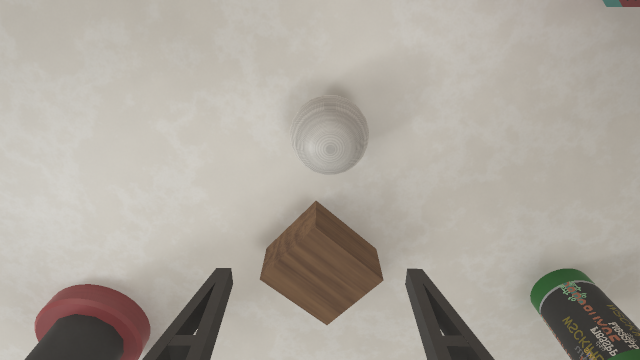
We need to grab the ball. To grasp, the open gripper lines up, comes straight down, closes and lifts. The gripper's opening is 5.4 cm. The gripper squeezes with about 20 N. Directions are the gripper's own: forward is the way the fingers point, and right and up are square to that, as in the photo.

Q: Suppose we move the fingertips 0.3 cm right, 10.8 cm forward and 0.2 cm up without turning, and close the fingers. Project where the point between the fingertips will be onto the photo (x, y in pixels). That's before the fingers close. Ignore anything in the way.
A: (325, 148)

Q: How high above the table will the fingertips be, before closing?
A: 4.9 cm

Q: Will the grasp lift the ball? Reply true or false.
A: false
